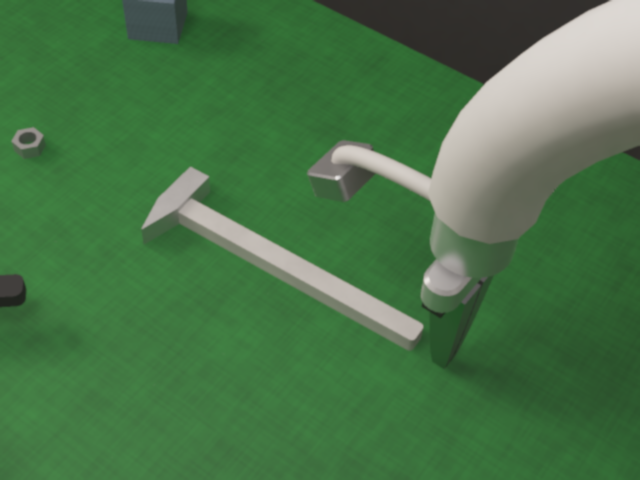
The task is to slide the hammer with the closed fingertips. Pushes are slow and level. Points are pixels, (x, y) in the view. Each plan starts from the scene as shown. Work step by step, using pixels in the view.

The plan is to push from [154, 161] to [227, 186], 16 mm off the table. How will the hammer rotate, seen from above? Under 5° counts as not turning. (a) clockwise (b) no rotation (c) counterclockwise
Center of mass: [196, 212]
Looking along the push, its line passes 36 mm left of the center of mass.
Pushing on the left turns it clockwise.
Answer: a

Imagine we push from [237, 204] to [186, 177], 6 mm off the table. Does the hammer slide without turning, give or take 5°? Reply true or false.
Center of mass: [196, 212]
Looking along the push, its line passes 32 mm right of the center of mass.
Pushing on the right turns it counterclockwise.
Answer: false

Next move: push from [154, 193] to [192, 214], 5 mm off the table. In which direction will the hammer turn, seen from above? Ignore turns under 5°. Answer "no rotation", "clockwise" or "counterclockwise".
Center of mass: [196, 212]
The line of the push goes through the center of mass.
That leaves almost no lever to turn it.
Answer: no rotation

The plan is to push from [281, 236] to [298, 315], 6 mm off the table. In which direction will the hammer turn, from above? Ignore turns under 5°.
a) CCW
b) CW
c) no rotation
Center of mass: [196, 212]
Looking along the push, its line passes 71 mm left of the center of mass.
Pushing on the left turns it clockwise.
Answer: b

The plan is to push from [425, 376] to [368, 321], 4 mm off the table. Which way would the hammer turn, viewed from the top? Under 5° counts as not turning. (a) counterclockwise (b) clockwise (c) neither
Center of mass: [196, 212]
Looking along the push, its line passes 45 mm right of the center of mass.
The fingertip meets that side 74° from head-on, so it slides along it, and the force ends up near the center of mass.
Answer: c

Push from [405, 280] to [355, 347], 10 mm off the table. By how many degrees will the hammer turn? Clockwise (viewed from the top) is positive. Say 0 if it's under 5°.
Center of mass: [196, 212]
Looking along the push, its line passes 193 mm left of the center of mass.
Pushing on the left turns it clockwise.
Answer: 16

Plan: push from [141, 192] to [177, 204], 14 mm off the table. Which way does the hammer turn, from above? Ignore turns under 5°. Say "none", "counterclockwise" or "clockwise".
Center of mass: [196, 212]
The line of the push goes through the center of mass.
That leaves almost no lever to turn it.
Answer: none

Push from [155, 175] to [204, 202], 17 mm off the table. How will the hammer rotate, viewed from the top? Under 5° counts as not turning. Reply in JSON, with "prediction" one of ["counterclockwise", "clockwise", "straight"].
Center of mass: [196, 212]
Looking along the push, its line passes 10 mm left of the center of mass.
Pushing on the left turns it clockwise.
Answer: {"prediction": "clockwise"}
